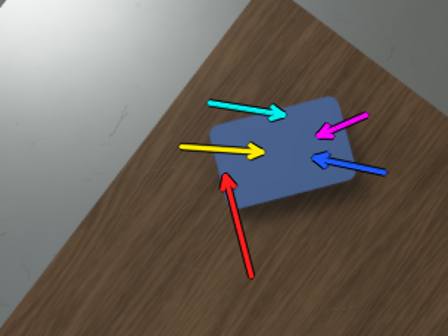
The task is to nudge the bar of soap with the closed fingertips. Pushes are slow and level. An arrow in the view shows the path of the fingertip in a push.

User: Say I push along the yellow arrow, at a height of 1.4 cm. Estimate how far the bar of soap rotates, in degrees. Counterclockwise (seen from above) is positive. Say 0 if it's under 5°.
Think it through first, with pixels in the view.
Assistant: The push goes from (181, 146) to (261, 152).
In the view, it goes mostly right.
The center of mass is at (280, 152).
The push's line passes through the center of mass.
Pushing right, through the center of mass, slides it with almost no turn.
Answer: 0
